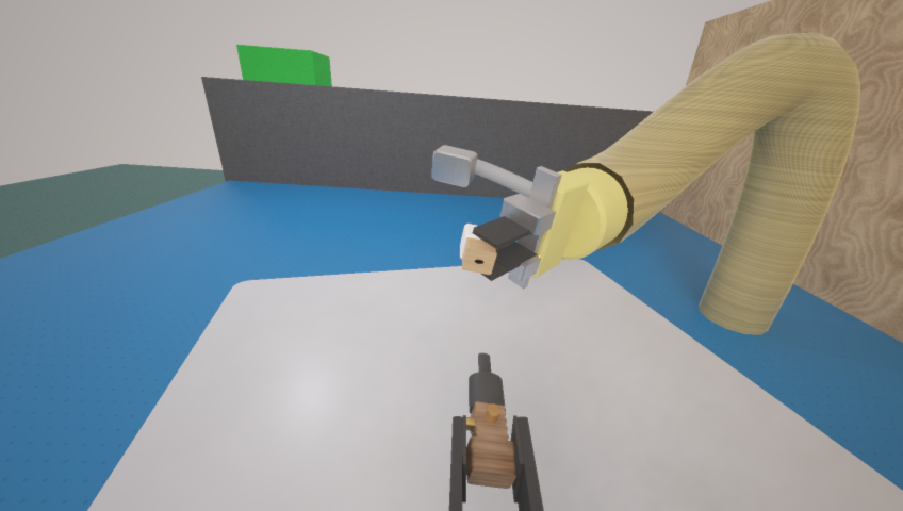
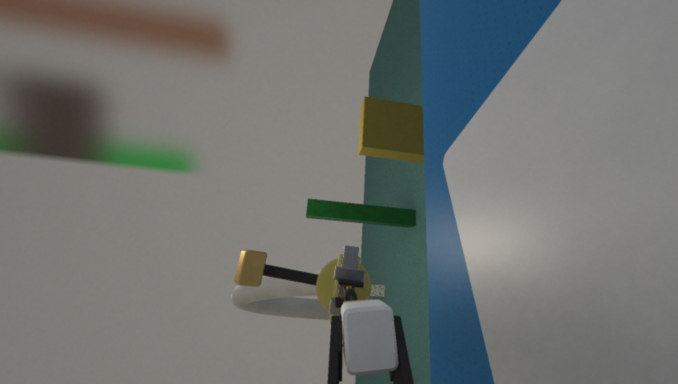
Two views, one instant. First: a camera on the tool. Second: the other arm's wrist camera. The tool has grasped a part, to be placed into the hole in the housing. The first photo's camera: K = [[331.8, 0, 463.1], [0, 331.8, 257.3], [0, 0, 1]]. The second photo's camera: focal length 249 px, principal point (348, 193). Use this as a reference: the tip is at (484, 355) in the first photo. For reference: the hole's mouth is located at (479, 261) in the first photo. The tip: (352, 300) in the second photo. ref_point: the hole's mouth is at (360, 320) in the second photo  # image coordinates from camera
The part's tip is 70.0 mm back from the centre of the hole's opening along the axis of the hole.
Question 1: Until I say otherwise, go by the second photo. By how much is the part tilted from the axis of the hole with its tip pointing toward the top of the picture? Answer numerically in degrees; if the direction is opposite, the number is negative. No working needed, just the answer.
0
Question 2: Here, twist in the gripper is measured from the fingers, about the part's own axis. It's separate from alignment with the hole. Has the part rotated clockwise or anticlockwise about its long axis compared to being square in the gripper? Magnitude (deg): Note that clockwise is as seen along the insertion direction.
12° clockwise
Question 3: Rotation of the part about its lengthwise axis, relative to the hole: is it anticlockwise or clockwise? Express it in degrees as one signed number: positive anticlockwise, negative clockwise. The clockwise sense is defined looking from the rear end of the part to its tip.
0
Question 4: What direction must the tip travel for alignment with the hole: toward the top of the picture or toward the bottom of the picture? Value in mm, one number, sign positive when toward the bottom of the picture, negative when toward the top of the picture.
-0.1
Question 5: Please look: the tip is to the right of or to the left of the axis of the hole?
right
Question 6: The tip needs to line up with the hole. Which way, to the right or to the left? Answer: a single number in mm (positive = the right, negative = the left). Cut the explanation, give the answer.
-2.8
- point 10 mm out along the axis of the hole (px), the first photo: (479, 270)
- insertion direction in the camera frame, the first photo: [0.01, -0.50, 0.86]
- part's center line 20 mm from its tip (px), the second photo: (350, 297)
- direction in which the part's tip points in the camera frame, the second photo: [0.07, -0.27, -0.96]
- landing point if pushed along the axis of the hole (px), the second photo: (366, 320)
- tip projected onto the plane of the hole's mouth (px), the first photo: (478, 265)
